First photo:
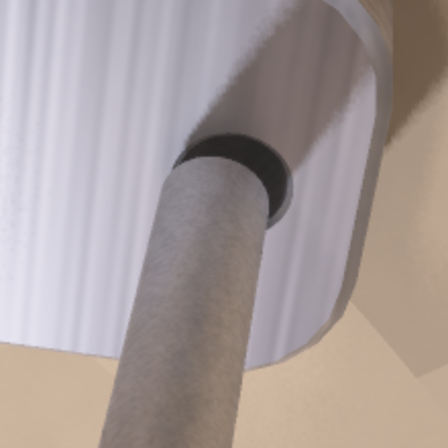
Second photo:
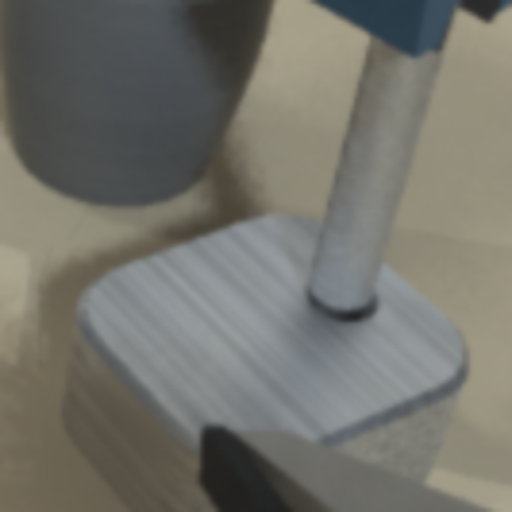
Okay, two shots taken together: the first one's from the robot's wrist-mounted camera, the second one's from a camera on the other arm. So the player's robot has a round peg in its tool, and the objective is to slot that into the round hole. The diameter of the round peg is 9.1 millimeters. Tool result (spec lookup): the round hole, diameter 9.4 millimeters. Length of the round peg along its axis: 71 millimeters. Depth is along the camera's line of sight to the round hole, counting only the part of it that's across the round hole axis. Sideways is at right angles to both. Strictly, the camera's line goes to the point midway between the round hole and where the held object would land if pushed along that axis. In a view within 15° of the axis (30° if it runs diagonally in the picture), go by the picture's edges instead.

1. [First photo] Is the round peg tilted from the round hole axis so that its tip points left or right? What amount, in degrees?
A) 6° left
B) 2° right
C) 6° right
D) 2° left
B
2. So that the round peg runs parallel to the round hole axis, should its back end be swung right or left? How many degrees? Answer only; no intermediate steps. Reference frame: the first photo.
Right, 2°
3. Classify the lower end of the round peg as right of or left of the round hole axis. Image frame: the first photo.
Left
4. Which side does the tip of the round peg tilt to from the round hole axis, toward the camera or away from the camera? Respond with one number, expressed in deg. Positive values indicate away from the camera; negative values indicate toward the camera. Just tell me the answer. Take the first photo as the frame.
0
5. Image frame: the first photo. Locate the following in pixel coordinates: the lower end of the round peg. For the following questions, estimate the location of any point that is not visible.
x=214, y=203
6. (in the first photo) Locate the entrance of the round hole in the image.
x=231, y=186
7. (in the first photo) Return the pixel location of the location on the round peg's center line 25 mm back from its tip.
x=177, y=388
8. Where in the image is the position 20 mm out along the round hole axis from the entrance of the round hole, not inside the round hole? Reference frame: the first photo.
x=214, y=326
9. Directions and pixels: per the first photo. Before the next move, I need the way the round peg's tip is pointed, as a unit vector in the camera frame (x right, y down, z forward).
[0.03, -0.58, 0.82]
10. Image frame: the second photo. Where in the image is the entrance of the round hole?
x=341, y=297
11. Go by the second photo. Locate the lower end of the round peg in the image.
x=340, y=287
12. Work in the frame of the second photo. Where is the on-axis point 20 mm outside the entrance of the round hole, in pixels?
x=374, y=190
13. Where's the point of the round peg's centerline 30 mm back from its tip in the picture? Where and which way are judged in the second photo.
x=386, y=122
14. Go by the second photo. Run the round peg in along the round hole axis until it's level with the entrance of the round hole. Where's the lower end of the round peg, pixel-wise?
x=336, y=300
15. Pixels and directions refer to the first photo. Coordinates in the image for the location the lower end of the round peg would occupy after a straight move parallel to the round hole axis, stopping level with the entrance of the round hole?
x=216, y=186
